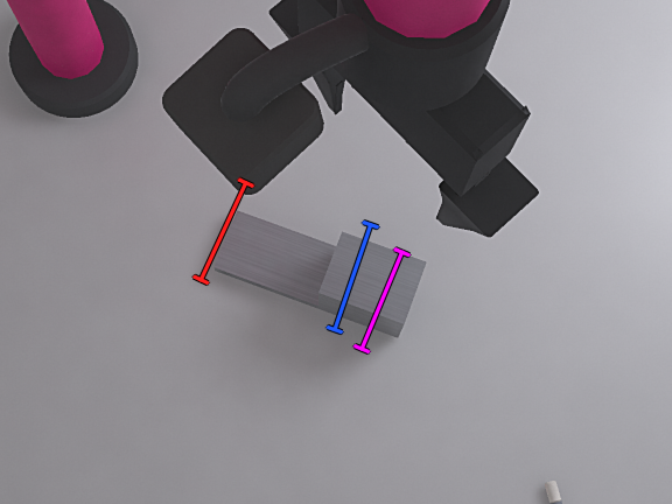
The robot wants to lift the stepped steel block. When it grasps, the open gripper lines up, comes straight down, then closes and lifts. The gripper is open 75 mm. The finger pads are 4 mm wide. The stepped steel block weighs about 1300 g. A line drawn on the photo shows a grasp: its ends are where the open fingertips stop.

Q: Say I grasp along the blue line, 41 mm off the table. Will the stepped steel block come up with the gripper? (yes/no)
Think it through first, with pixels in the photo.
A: Open fingertips: [334, 329] and [370, 224]
Way in: clear.
The fingers overlap it by 10 mm from their tips.
Width at the pads: 43 mm
Once gripped, the pads press on it head-on.
Weight: about 1300 g
Center of mass: [350, 280], 1 mm horizontally from the middle of where it's gripped
The pads can hold that.
Answer: yes
